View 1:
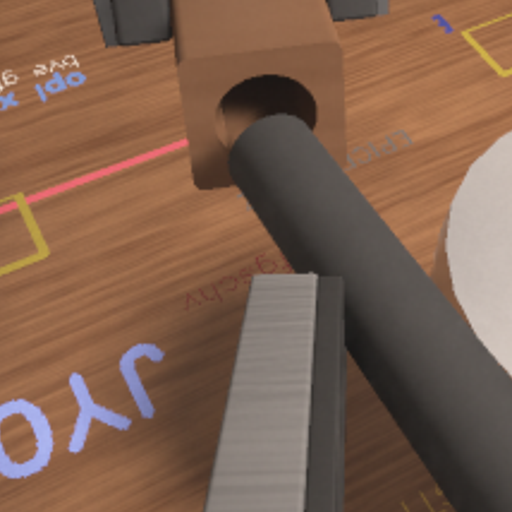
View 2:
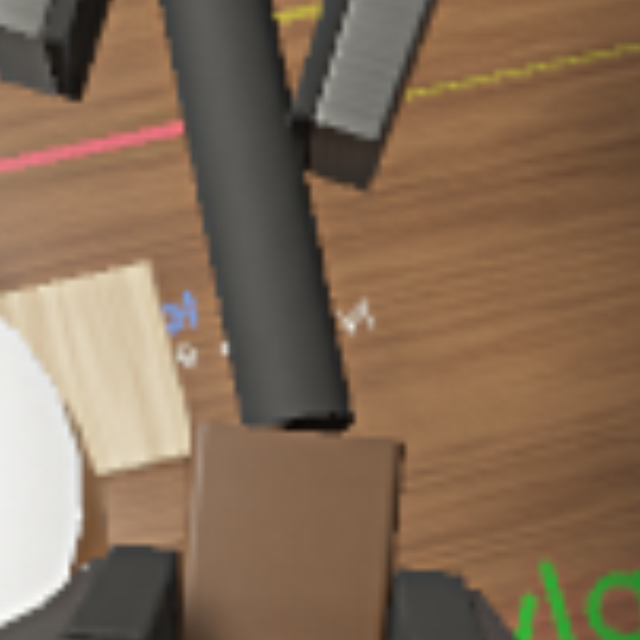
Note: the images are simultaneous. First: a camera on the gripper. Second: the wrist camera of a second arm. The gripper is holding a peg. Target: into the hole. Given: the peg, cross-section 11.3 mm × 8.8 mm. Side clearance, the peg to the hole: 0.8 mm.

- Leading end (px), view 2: (300, 432)
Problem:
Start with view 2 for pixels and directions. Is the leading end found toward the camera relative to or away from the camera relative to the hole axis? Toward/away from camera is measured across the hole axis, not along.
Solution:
Away
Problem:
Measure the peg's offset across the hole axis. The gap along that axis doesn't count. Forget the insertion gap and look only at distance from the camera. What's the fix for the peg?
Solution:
Move it toward the camera.
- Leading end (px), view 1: (270, 153)
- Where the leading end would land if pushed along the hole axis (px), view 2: (297, 464)
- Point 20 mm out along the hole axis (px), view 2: (314, 253)
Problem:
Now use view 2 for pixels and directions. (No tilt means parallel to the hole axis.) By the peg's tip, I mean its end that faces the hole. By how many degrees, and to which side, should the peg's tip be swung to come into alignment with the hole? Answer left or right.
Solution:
16 degrees, left
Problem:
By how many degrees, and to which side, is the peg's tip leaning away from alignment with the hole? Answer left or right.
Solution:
16 degrees, right
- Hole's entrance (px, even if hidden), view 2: (296, 456)
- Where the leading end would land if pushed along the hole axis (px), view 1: (267, 138)
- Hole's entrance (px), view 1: (266, 118)
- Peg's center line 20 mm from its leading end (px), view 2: (262, 237)
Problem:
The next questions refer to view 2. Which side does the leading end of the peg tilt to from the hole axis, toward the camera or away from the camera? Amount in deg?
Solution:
1° toward
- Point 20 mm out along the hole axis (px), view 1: (290, 222)
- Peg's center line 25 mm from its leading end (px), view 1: (364, 280)
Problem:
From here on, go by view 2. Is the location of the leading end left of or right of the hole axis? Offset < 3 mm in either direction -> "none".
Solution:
none
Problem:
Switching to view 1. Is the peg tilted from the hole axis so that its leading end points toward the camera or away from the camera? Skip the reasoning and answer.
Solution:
Toward
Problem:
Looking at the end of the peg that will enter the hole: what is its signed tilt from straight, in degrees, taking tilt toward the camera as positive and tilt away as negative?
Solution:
2°
